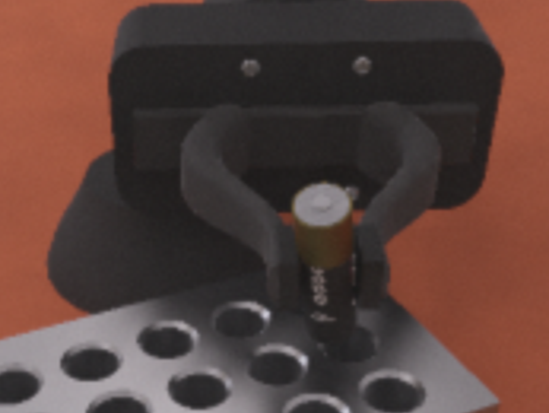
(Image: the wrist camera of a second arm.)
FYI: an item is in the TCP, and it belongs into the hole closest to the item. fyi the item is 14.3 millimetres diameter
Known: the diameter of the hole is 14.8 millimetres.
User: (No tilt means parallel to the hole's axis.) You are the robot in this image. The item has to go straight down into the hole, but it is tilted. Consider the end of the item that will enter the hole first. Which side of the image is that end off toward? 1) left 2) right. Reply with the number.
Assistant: 2
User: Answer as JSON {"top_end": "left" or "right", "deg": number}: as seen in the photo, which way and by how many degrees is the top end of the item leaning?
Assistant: {"top_end": "left", "deg": 5}
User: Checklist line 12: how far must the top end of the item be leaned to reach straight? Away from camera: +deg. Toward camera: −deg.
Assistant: 19°
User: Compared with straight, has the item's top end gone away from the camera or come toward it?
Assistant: Toward
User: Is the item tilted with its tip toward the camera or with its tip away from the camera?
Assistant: It's tilted 19° with its tip away from the camera.
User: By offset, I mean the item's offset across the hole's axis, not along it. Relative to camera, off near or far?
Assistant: Far
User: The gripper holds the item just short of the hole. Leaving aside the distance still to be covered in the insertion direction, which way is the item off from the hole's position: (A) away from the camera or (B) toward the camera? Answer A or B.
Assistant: A
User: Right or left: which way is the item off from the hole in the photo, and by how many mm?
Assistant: Left, 5.2 mm
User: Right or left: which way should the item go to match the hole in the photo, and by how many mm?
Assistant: Right, 5.2 mm
